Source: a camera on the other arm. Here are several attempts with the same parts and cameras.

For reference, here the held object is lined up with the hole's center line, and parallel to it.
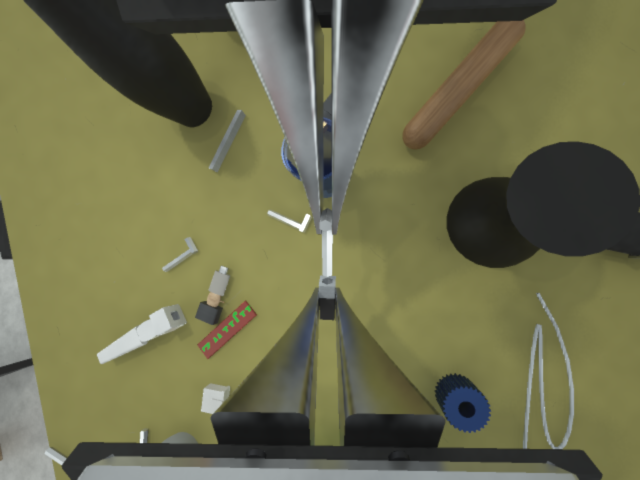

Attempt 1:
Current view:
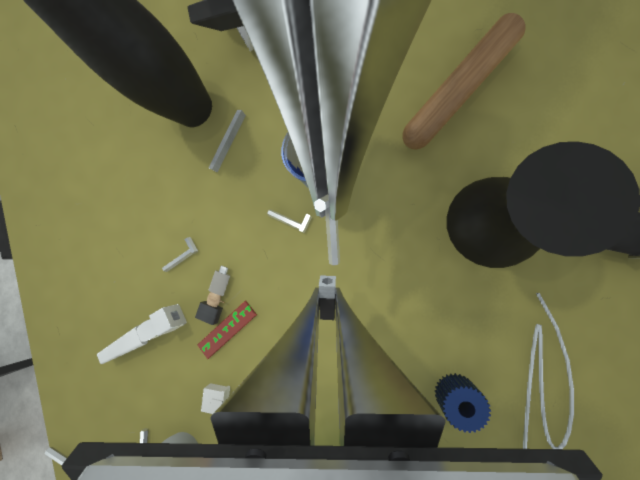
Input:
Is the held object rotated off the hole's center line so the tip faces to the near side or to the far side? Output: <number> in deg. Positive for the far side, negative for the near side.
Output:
-6
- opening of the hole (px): x=327, y=280
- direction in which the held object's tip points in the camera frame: [0.08, 0.92, 0.38]

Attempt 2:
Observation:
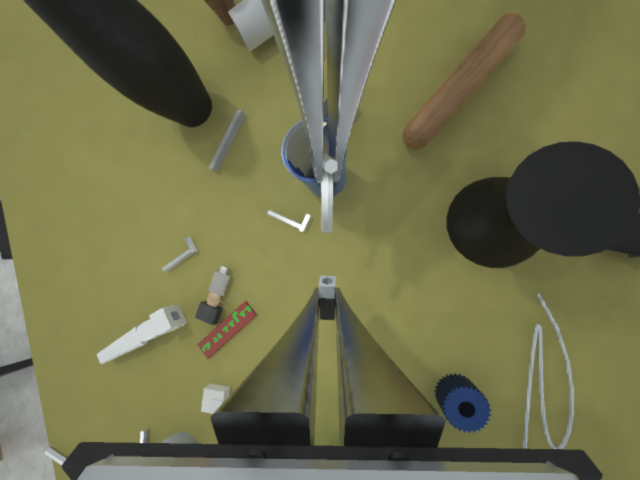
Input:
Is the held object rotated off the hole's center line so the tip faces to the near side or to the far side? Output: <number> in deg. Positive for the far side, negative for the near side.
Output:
0
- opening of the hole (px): x=327, y=280
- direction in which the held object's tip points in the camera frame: [0.01, 0.88, 0.48]

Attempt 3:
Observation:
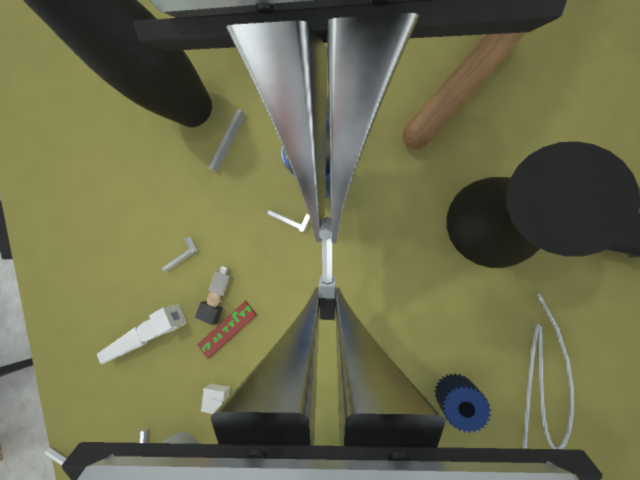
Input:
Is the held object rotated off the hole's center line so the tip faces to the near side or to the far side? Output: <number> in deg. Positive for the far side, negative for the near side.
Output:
0
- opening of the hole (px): x=327, y=280
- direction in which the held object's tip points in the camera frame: [0.01, 0.88, 0.48]

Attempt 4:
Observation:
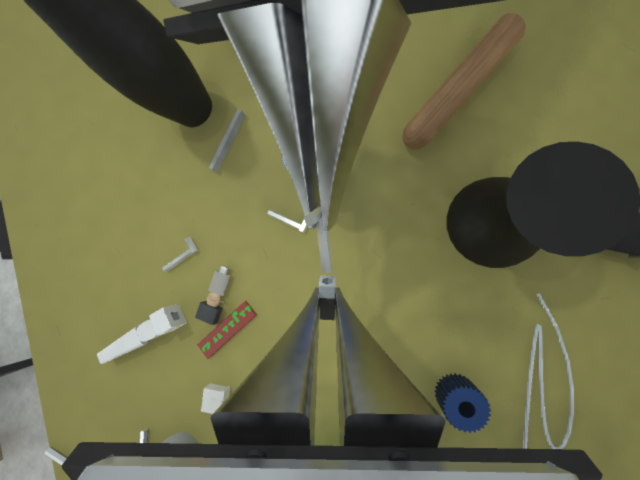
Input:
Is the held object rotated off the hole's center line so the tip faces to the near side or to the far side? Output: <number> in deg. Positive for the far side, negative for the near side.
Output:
-2
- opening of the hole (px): x=327, y=280
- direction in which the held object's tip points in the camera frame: [0.11, 0.89, 0.44]

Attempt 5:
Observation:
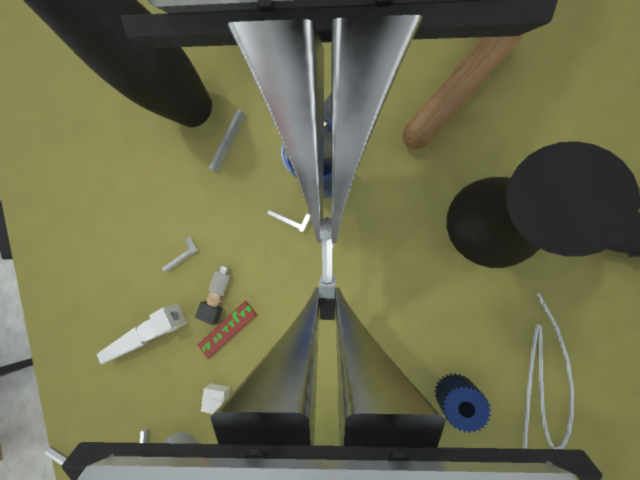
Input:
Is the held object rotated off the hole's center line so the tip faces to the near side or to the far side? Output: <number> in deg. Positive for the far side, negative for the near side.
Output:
0
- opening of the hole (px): x=327, y=280
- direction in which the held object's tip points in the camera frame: [0.01, 0.87, 0.49]

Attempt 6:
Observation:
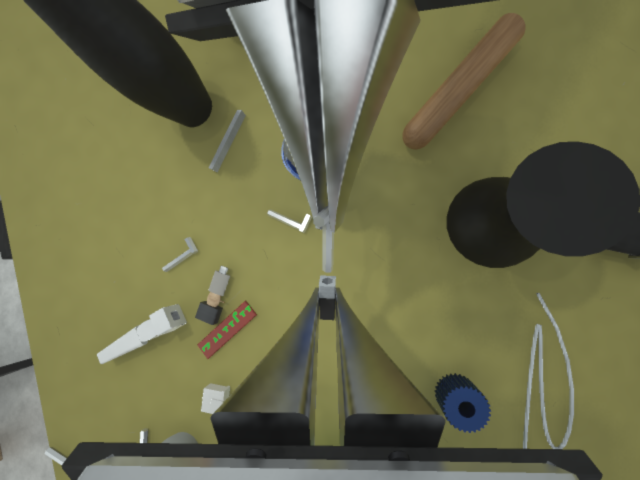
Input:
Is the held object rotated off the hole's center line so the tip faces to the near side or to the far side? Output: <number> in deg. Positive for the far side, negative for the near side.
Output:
1
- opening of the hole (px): x=327, y=280
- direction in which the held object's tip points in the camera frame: [-0.01, 0.87, 0.50]

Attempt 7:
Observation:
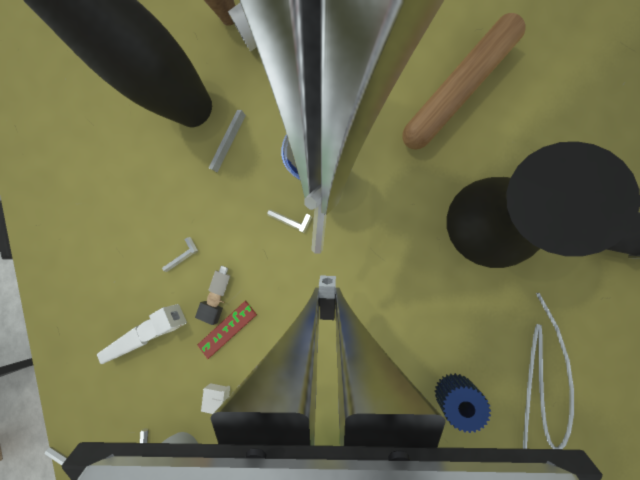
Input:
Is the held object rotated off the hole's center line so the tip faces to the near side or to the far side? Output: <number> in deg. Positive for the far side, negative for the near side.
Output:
11
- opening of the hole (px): x=327, y=280
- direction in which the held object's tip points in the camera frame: [-0.08, 0.77, 0.63]
